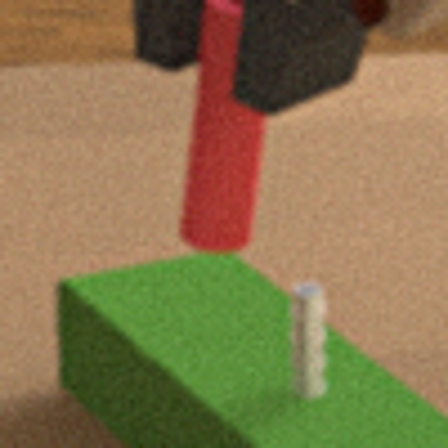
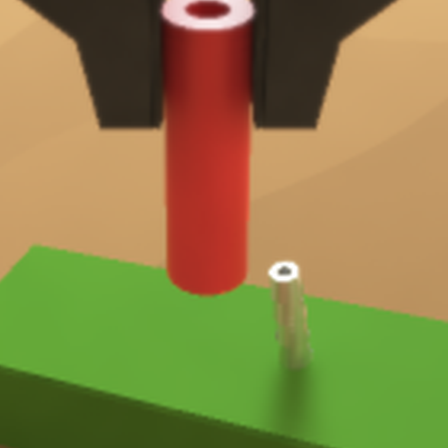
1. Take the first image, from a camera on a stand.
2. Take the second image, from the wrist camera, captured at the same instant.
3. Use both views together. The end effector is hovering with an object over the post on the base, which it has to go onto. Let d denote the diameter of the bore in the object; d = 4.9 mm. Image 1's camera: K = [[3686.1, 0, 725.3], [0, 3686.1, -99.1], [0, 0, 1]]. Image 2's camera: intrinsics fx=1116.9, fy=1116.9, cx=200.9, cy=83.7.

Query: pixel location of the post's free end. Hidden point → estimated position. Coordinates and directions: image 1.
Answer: [308, 289]
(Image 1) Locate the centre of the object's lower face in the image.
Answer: [215, 237]
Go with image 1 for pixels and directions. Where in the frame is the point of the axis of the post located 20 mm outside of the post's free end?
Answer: [309, 144]
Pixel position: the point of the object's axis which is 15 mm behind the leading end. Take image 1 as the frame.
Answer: [228, 132]
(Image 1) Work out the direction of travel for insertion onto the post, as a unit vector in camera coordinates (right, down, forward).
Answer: [-0.04, 0.96, 0.28]
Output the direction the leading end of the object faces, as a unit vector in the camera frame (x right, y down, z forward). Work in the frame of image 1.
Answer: [-0.16, 0.92, 0.35]
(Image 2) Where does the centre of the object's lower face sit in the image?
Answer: [207, 271]
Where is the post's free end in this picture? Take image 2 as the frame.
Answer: [284, 271]
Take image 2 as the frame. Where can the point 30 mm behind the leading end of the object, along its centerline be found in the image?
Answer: [207, 40]
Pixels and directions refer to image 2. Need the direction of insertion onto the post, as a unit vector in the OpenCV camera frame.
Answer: [0.14, 0.87, 0.47]
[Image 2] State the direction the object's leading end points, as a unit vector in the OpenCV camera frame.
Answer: [0.00, 0.88, 0.47]
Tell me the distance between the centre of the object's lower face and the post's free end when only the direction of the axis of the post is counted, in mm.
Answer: 7.6 mm
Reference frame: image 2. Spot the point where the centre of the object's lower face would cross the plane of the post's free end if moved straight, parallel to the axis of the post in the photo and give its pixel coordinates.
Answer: [215, 322]
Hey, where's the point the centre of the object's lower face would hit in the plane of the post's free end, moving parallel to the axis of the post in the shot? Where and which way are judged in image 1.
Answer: [214, 293]
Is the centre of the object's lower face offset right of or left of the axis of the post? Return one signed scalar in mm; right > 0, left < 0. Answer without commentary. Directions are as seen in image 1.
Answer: -12.0
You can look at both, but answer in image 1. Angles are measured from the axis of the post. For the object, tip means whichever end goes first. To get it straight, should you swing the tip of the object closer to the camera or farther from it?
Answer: closer
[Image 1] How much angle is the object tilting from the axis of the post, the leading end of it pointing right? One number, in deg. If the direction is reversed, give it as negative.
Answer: -6
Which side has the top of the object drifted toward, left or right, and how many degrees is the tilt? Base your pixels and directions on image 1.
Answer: Right, 6°
